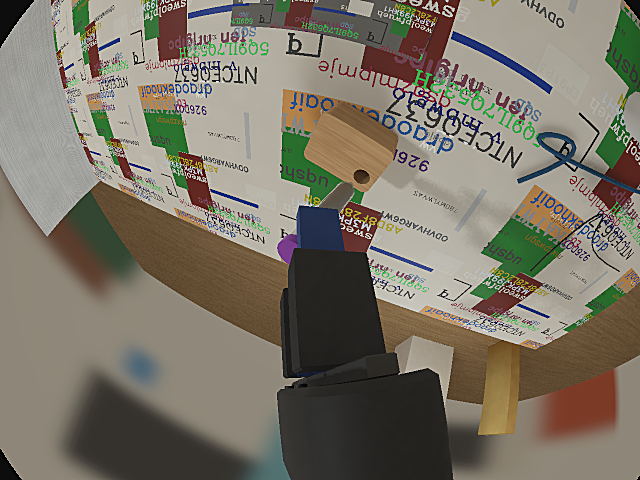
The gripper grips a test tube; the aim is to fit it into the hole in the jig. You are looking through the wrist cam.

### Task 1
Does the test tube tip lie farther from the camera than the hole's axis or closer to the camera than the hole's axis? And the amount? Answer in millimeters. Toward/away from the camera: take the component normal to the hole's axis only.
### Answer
5 mm closer
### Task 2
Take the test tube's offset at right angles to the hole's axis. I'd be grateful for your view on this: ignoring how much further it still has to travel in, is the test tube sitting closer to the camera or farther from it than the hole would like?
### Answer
closer
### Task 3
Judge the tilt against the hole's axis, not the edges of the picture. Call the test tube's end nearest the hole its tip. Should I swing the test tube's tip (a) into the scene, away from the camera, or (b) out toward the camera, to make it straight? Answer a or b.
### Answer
b
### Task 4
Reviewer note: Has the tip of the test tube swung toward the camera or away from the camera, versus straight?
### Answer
The tip has swung 8° away from the camera.
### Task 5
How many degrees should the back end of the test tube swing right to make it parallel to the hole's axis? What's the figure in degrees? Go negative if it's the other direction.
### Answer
7
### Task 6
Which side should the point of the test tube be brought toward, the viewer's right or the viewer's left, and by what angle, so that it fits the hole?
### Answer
The viewer's left, 7°
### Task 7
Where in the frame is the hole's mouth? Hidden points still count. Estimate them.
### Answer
(361, 177)
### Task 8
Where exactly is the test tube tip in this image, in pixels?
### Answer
(351, 184)
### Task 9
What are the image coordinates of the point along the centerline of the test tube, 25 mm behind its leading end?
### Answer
(340, 196)
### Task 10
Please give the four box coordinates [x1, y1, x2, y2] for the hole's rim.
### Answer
[353, 169, 369, 184]
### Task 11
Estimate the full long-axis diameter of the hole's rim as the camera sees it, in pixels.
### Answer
17
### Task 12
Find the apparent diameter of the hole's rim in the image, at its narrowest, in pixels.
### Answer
14
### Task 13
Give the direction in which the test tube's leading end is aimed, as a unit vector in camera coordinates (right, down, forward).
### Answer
[0.39, -0.59, 0.71]
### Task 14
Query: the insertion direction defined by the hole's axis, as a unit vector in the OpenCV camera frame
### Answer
[0.33, -0.72, 0.61]
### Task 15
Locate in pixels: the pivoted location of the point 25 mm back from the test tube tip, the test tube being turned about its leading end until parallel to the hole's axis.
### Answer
(342, 201)
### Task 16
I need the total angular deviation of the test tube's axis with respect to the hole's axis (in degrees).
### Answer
10
